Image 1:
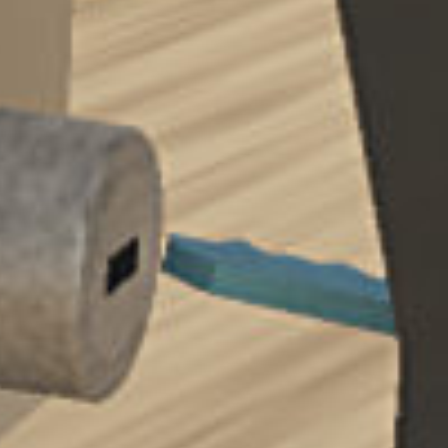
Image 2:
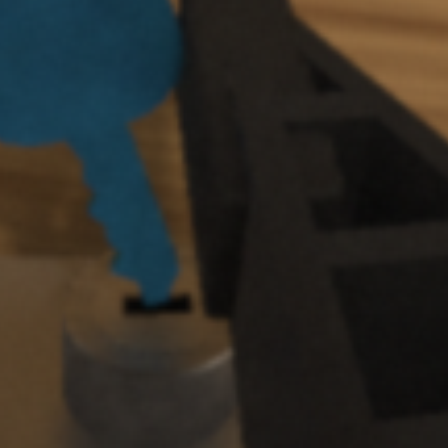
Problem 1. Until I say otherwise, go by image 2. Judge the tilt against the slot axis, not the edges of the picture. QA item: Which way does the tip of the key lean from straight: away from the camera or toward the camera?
The tip leans 9° toward the camera.
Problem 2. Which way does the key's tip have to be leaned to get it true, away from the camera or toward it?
Away
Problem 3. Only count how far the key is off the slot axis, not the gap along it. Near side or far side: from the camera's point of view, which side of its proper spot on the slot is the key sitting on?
Near side
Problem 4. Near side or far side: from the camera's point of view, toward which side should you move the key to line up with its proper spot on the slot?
Far side
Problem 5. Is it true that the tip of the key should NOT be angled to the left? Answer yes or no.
no
